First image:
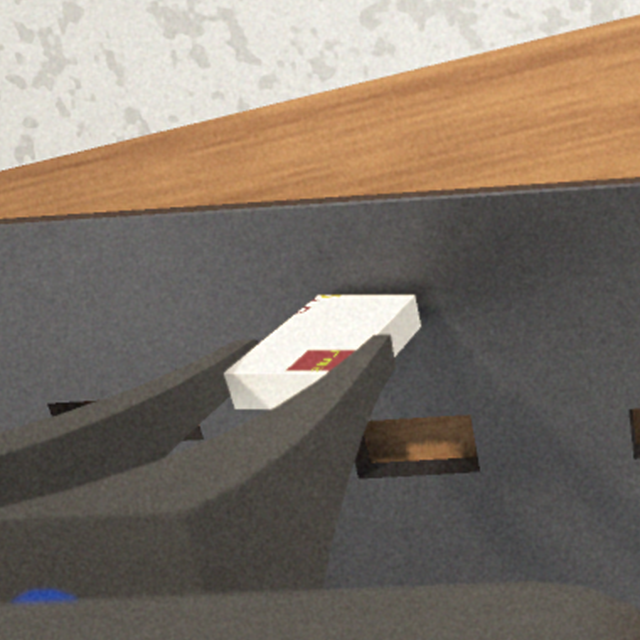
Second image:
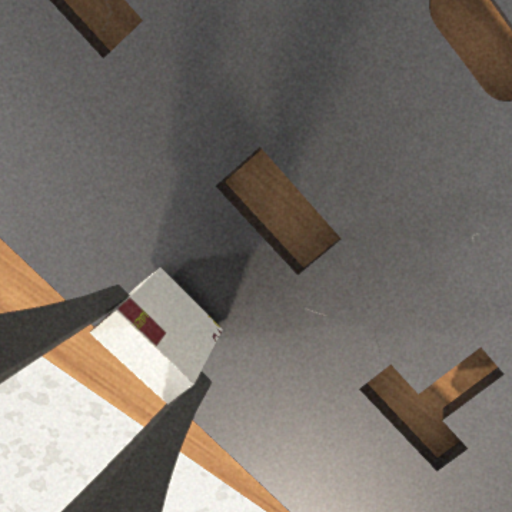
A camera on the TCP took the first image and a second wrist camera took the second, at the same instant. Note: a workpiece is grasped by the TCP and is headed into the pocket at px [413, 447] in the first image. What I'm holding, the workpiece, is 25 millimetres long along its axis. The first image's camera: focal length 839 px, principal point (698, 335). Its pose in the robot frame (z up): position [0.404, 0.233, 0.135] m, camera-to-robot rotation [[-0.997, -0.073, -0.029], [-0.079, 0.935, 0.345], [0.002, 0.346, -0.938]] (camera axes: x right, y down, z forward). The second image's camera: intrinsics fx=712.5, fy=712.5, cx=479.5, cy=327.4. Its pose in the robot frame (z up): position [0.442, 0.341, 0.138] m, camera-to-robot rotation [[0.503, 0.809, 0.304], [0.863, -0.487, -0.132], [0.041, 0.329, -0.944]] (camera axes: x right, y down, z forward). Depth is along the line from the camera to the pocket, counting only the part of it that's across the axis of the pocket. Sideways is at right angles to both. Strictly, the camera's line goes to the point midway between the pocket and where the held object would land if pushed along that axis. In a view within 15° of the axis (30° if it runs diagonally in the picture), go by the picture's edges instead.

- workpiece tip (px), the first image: (369, 311)
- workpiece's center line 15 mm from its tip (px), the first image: (324, 354)
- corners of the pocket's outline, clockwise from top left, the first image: (345, 422), (470, 414), (480, 472), (358, 479)
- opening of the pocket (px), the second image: (279, 213)
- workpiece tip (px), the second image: (181, 307)
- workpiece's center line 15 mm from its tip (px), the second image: (160, 335)
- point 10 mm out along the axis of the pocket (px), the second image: (265, 223)
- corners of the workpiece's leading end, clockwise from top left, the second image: (138, 285), (160, 266), (222, 329), (201, 346)
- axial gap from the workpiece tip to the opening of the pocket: 2.4 mm
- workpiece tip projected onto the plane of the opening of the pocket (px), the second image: (185, 303)
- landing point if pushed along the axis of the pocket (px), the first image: (375, 306)
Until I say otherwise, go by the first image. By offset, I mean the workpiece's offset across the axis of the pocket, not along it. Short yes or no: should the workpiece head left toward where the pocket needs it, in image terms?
No
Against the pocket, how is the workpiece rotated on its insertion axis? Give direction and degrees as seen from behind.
Clockwise 2°
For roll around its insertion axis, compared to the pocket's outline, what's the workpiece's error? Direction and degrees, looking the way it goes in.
Clockwise 2°
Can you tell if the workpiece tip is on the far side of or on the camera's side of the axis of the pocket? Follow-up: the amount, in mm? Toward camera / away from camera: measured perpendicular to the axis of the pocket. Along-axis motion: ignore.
16.4 mm to the camera's side
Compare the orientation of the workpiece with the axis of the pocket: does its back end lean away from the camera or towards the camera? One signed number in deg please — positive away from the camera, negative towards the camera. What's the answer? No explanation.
7
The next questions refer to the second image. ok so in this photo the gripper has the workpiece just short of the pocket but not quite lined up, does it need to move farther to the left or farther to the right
farther to the right
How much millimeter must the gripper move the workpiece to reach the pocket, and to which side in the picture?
18.8 mm to the right
